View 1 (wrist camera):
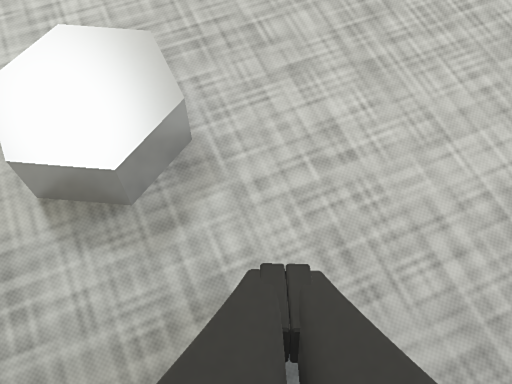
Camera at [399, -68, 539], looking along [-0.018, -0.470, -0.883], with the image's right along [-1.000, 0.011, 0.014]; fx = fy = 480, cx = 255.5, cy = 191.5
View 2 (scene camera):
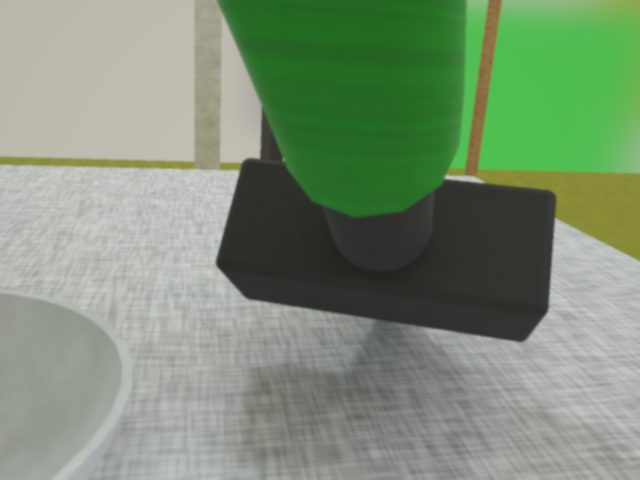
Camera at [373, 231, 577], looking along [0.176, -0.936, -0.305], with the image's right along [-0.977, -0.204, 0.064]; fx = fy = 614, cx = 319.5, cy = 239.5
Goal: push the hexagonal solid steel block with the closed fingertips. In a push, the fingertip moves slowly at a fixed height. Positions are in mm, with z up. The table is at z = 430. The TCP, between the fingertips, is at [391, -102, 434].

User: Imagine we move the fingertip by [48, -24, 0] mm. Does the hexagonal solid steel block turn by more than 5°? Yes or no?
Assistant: Yes

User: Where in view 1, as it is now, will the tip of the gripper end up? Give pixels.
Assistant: [86, 184]

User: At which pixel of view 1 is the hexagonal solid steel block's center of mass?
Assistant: [94, 113]
